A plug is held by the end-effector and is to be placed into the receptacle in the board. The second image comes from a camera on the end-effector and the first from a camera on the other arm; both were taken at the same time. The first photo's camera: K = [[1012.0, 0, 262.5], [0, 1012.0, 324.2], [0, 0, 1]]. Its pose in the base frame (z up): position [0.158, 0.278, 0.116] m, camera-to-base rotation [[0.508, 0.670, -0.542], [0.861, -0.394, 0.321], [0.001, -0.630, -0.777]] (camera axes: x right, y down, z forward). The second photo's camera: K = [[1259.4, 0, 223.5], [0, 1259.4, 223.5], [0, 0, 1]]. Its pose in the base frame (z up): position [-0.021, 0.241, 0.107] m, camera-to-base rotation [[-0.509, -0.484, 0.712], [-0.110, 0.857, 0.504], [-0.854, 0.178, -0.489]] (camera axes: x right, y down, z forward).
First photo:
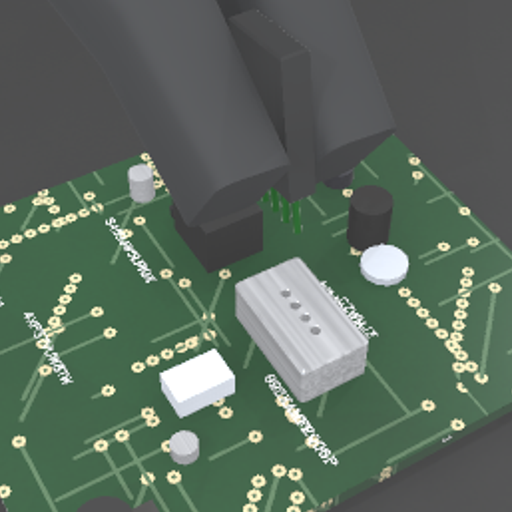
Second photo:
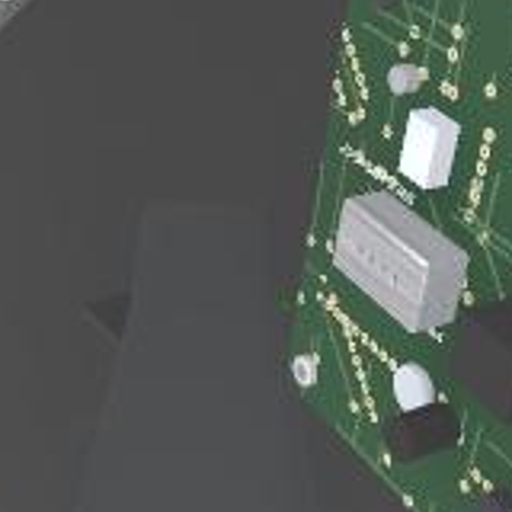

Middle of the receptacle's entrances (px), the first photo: [300, 311]
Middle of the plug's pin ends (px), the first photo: [281, 215]
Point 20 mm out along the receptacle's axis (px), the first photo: [305, 205]
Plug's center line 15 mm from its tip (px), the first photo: [273, 111]
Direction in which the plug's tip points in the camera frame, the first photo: [0.07, 0.71, 0.71]
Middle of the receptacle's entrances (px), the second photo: [376, 264]
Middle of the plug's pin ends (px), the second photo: [275, 286]
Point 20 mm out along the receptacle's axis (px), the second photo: [247, 296]
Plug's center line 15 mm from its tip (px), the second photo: [176, 320]
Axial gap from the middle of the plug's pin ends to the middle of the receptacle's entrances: 17.6 mm
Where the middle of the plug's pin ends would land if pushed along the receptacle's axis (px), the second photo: [388, 259]
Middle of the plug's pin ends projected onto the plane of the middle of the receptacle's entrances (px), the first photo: [279, 306]
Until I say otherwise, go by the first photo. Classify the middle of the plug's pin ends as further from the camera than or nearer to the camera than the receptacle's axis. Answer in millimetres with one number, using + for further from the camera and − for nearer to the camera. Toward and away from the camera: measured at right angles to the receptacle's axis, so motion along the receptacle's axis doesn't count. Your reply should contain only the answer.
0.6
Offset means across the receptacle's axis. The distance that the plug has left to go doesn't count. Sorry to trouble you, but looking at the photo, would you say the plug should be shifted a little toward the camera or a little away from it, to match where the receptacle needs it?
toward
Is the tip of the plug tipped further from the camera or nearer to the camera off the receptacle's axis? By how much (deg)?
5.8 degrees nearer
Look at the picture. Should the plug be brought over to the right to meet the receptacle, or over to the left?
right
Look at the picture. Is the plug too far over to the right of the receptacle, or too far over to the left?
left
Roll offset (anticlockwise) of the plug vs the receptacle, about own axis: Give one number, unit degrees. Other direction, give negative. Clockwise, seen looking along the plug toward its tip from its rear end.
0.2
